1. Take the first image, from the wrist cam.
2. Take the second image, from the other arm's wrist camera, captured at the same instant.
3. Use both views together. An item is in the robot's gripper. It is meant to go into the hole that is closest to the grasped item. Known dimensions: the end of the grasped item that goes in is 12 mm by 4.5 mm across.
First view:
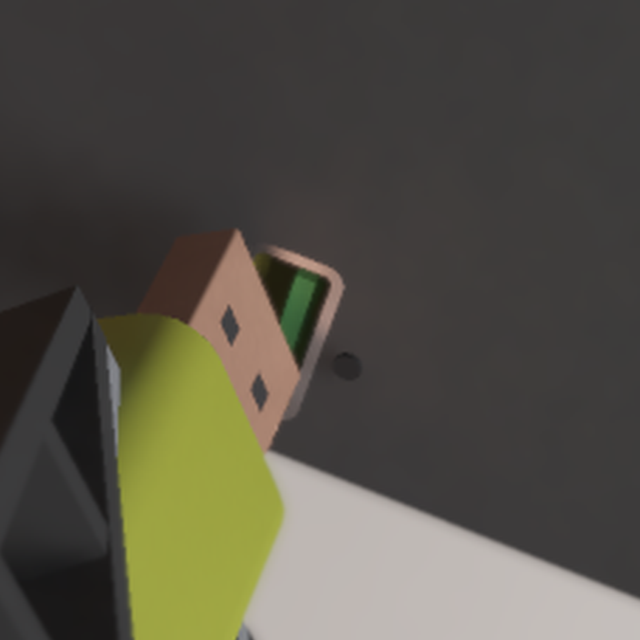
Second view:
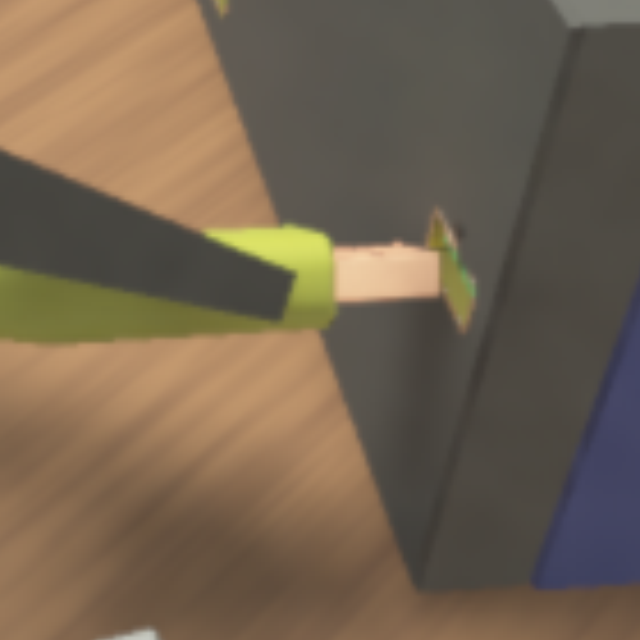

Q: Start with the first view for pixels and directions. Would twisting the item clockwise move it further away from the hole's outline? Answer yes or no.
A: No

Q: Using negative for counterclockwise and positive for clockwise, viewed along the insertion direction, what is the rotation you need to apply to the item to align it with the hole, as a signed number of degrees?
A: +35.1°

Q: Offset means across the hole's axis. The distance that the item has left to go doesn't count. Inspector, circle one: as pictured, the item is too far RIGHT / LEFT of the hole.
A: Left

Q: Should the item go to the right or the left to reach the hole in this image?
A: The right

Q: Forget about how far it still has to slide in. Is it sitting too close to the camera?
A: Yes
